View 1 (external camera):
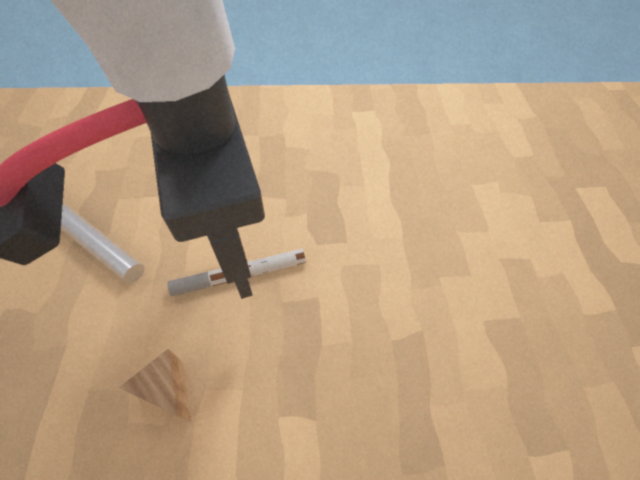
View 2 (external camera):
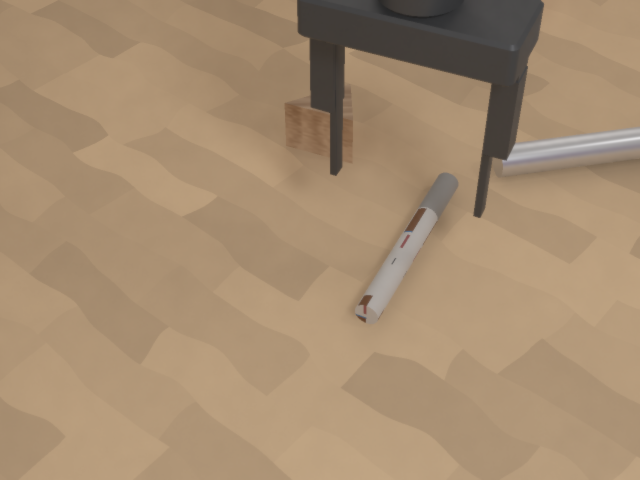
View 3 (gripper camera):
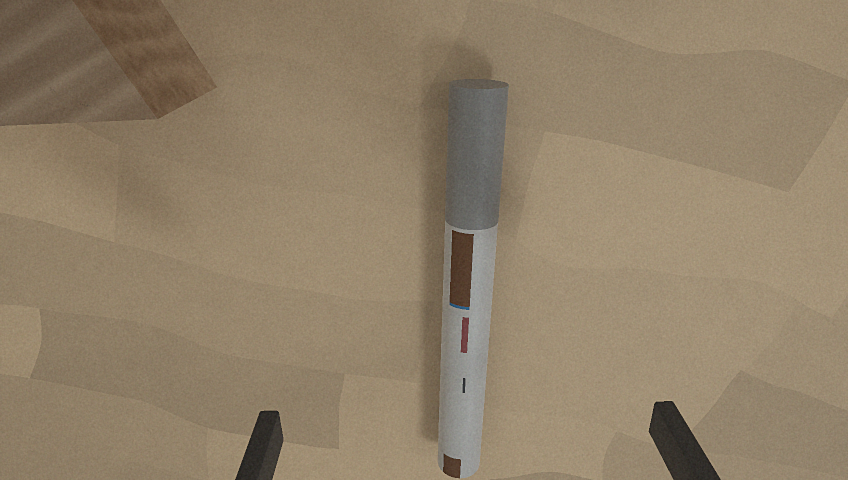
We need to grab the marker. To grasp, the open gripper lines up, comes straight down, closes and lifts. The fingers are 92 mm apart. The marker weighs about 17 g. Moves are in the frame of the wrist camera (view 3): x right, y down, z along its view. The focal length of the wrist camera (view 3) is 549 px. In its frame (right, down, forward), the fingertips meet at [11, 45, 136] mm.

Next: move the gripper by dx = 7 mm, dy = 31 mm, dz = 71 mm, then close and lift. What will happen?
It's held firmly, and lifts cleanly.
